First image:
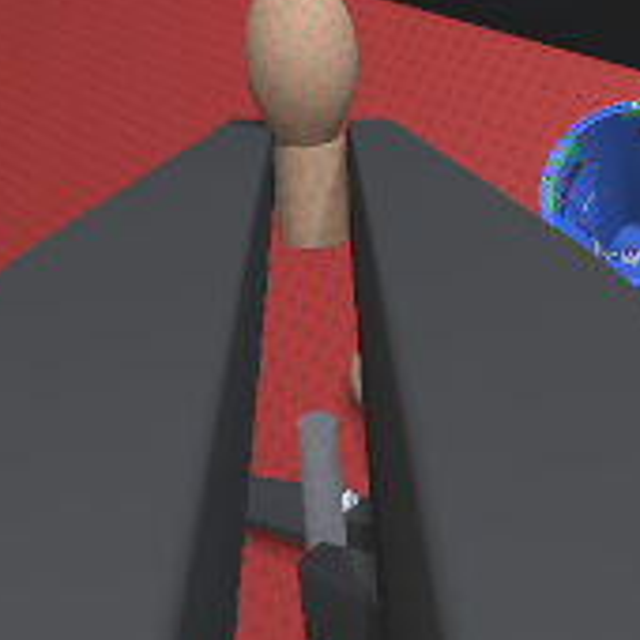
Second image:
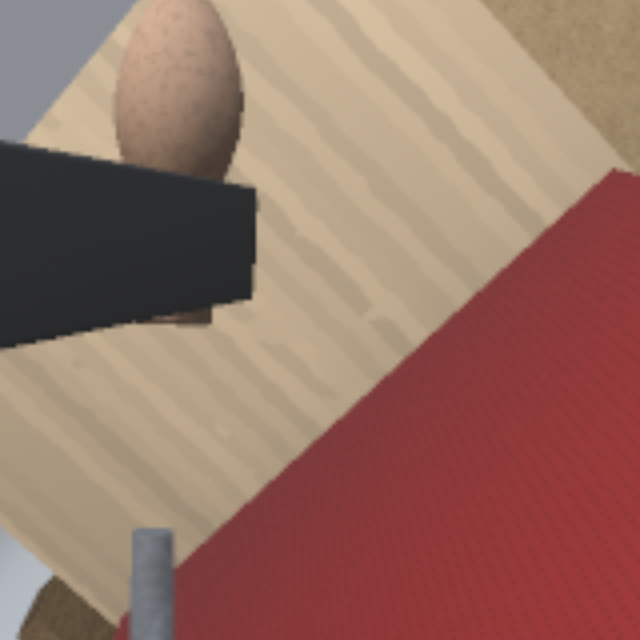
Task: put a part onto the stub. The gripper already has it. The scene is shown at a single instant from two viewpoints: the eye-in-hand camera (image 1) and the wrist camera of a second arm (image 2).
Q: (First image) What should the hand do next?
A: Shift the part 2.6 mm to the left and 0.8 mm nearer to the camera. Then slide it straight on.
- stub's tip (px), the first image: [316, 422]
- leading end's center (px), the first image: [316, 238]
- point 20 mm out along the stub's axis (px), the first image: [305, 300]
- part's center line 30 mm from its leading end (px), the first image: [299, 45]
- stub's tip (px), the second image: [153, 531]
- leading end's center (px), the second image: [171, 323]
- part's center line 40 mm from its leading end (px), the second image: [181, 14]
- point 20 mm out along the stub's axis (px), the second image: [154, 391]
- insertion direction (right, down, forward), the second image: [-0.01, 0.99, 0.16]
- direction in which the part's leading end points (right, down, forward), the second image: [-0.03, 0.99, 0.15]
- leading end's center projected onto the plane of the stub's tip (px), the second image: [168, 533]
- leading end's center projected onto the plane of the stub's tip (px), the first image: [332, 417]
